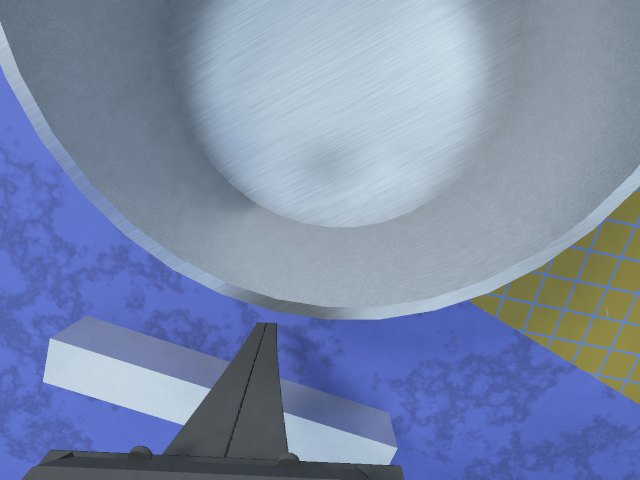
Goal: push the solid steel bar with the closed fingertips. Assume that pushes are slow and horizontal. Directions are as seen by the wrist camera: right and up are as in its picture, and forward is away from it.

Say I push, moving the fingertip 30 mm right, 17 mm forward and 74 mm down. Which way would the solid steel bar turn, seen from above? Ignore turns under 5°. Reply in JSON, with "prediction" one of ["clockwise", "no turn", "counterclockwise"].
{"prediction": "clockwise"}

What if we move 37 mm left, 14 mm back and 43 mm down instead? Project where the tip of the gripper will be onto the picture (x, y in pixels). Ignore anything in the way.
(165, 447)

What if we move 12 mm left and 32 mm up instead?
(238, 252)

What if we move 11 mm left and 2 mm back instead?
(241, 328)
